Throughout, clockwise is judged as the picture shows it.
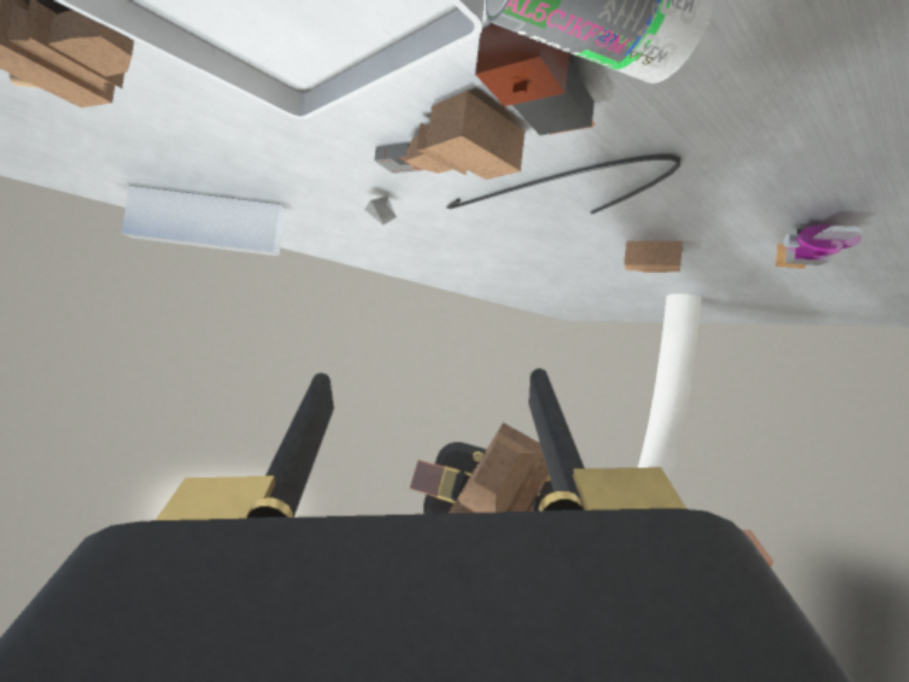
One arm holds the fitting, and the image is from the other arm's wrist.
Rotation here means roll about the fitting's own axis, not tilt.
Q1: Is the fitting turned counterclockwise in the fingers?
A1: no
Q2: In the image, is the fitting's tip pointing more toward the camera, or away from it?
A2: toward
